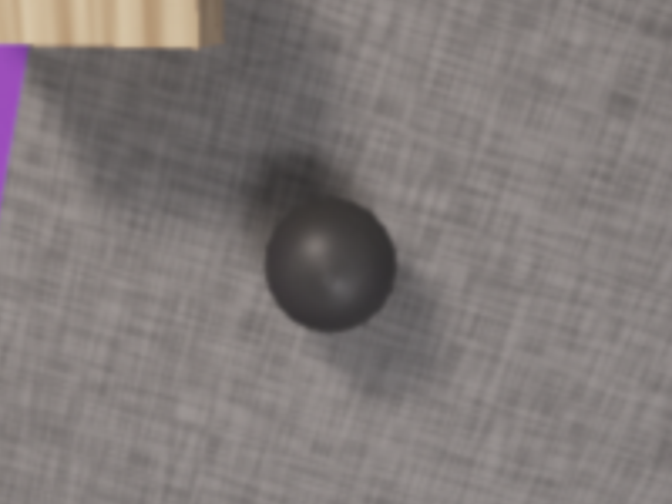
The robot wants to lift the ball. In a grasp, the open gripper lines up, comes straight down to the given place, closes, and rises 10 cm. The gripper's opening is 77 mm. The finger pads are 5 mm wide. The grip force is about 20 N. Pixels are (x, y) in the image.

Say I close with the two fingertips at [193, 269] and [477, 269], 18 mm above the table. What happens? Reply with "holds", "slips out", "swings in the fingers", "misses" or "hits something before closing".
holds
